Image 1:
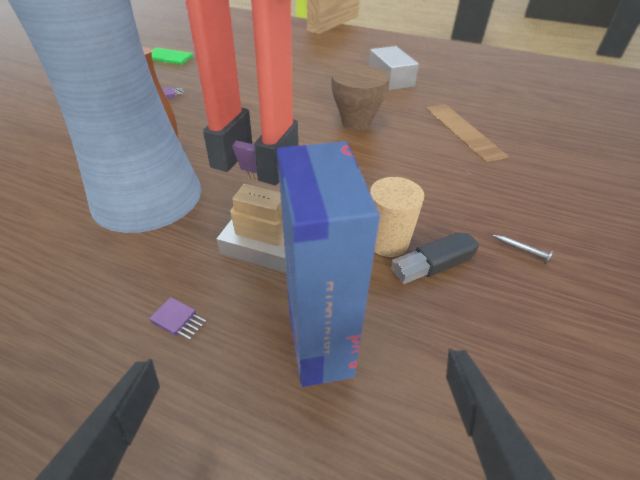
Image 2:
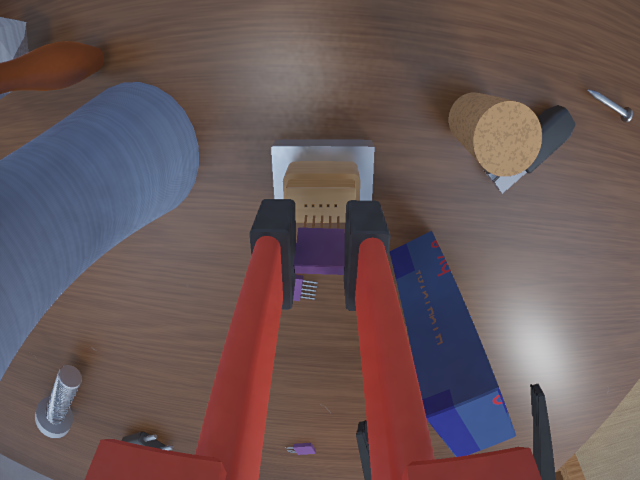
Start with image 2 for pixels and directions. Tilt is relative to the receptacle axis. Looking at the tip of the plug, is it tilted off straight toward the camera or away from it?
Toward
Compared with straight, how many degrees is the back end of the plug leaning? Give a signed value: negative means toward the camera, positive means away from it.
+14°
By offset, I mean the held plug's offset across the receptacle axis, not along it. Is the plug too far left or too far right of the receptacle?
right
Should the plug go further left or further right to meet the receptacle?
left
